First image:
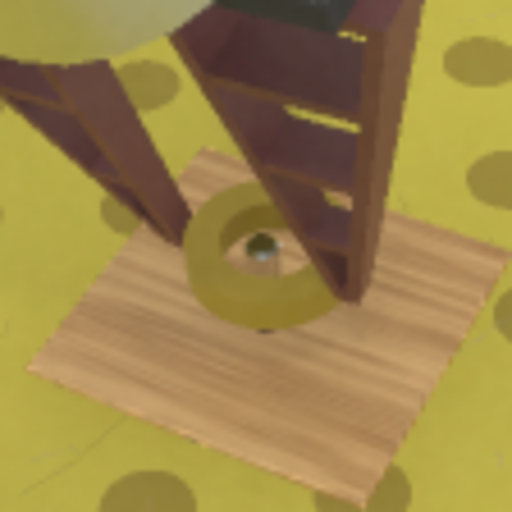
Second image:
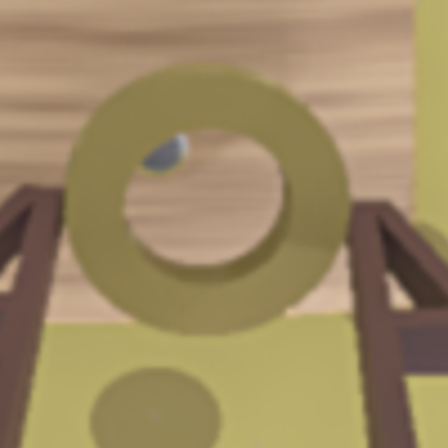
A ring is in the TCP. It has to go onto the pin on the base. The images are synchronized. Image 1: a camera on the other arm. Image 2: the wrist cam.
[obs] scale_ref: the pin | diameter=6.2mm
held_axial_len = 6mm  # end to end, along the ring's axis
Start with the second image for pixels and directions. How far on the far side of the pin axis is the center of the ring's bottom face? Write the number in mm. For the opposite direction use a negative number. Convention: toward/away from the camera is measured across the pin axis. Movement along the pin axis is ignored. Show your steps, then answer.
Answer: The second image: leading end at x=202, y=191, pin at x=158, y=150
The first image: leading end at x=272, y=266, pin at x=261, y=243
Let g be the gap along the axis, d the offset away from the second image's camera, and s the offset to the right in the second image
s ≈ 3.0 mm
In the second image it looks 5.5 mm out along the axis: 0.26 g + 0.97 d - 0.04 s = 5.5
In the first image it looks -3.9 mm out along the axis: 0.69 g - 0.7 d - 0.19 s = -3.9
Solving: g = 0.8 mm, d = 5.6 mm
=> 5.6
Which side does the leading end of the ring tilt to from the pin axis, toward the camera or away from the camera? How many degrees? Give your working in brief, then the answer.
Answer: If it were straight, the ring would be seen about 17° from end-on
It's seen about 17° from end-on
Its back end leans 17 - 17 = 0°
=> 0 degrees
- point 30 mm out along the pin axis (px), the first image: x=252, y=112
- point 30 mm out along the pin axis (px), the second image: x=183, y=236
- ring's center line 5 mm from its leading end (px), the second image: x=207, y=204
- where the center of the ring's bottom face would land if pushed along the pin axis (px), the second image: x=201, y=189
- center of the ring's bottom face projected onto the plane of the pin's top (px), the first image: x=272, y=269
